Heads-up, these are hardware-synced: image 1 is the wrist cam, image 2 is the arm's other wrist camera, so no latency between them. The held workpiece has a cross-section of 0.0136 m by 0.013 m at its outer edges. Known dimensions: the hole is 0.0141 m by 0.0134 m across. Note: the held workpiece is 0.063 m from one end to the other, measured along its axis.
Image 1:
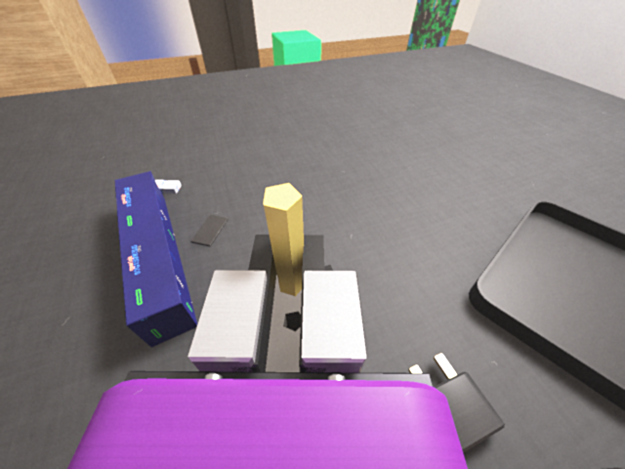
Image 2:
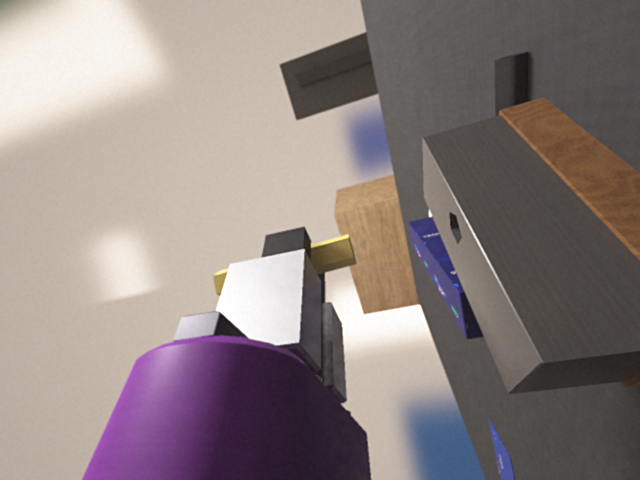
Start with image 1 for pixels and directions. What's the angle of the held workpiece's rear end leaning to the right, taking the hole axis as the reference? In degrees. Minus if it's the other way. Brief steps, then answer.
Tip at (291, 284)
50 mm back along its center line: (284, 220)
If it were straight, that would be at (285, 215)
The difference has a component of 1.9 px to the left
At about 2.58 px/mm, that's 1.9 / 2.58 = 0.7 mm
Its rear end leans asin(0.7 / 50) = 1° that way, so its tip points to the right
So: -1
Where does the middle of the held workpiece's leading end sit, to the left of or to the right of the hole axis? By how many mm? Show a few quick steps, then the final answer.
Tip at (291, 284), hole at (293, 320)
Gap along the axis ≈ 42.3 mm
Pushed straight in, it lands at (295, 320)
Its miss has a component of 1.7 px to the right
Scale that way ≈ 1.57 px/mm
Offset = 1.7 / 1.57 = 1.1 mm
So: right, 1.1 mm
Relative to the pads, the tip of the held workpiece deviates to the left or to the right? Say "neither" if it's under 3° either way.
neither
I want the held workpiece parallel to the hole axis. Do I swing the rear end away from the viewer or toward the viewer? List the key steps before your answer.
If it were straight, the held workpiece would be seen about 32° from end-on
It's seen about 29° from end-on
Its rear end leans 32 - 29 = 3° toward the viewer, so its tip points away from the viewer
So: away
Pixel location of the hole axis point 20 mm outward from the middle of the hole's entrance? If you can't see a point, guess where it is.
(292, 305)
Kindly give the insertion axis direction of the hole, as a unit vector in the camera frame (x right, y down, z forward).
[-0.01, 0.68, 0.74]
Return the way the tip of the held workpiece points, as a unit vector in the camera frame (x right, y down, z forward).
[0.00, 0.63, 0.77]
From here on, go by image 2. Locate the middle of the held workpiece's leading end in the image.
(352, 248)
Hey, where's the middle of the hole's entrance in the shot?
(454, 227)
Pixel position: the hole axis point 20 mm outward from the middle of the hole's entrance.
(404, 238)
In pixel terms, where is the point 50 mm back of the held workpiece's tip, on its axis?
(246, 277)
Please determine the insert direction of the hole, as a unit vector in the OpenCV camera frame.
[0.95, -0.23, -0.19]
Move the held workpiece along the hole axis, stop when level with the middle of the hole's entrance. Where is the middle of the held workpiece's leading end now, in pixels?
(454, 225)
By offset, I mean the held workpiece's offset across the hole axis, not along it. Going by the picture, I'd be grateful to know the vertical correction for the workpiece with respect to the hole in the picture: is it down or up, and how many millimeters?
Down, 0.9 mm
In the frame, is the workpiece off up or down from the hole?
up
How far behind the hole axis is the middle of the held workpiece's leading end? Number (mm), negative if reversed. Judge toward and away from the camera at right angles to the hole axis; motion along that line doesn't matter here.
-0.6
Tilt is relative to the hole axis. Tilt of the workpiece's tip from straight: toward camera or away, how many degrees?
Away, 2°
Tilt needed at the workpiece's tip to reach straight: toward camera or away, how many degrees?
Toward, 2°
